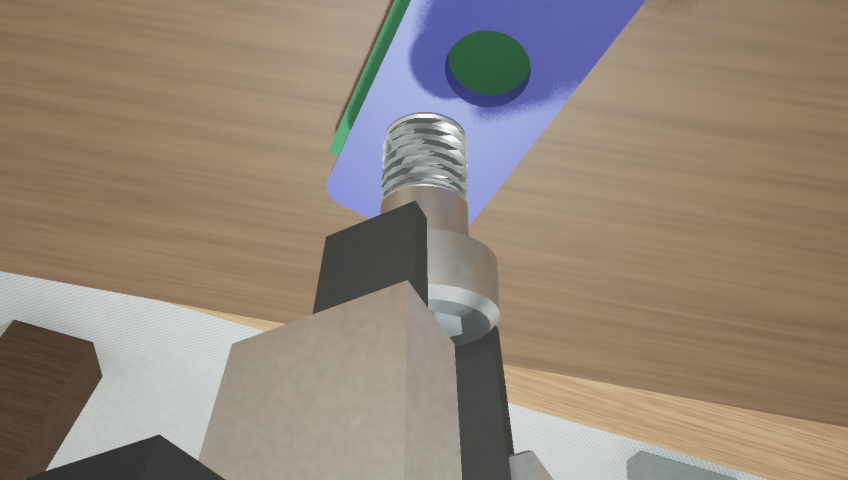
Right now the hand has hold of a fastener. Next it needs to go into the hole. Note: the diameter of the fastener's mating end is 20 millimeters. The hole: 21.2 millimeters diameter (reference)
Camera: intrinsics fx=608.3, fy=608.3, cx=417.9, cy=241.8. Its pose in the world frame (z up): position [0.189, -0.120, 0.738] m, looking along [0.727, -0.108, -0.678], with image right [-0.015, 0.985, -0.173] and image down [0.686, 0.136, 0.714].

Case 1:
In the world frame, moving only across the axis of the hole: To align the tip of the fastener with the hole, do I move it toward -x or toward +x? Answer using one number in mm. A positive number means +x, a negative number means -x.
-7.8
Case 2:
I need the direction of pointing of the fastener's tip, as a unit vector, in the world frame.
[-0.24, -0.15, -0.96]
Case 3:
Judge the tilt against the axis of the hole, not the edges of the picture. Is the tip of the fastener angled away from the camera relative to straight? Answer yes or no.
no
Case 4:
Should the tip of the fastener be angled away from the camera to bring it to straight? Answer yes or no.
yes
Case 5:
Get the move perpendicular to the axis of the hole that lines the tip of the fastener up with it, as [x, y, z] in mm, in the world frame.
[-7.8, 12.1, 0.0]
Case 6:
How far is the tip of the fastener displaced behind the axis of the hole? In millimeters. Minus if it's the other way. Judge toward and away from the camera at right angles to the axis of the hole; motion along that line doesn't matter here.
9.4
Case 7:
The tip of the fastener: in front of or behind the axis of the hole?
Behind
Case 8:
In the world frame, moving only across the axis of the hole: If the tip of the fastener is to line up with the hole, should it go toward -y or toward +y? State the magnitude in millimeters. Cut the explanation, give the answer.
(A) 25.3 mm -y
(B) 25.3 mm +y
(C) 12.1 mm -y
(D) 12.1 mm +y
D
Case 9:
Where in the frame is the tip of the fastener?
[425, 137]
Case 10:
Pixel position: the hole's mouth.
[487, 70]
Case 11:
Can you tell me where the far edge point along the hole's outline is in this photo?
[478, 106]
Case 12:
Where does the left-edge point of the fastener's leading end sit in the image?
[387, 134]
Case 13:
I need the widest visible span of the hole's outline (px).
86 px
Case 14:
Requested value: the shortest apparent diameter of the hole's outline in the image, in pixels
76 px
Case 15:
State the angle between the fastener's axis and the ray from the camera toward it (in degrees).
50.7 degrees
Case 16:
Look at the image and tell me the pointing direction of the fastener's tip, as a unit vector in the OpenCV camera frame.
[0.02, -0.87, 0.49]
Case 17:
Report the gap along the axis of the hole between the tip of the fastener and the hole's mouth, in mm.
19.5 mm
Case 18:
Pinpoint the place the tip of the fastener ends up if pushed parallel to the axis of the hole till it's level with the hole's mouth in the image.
[437, 92]
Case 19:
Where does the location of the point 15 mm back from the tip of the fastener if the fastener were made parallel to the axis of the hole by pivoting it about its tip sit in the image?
[414, 178]
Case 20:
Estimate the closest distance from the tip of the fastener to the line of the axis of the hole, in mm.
14.4 mm
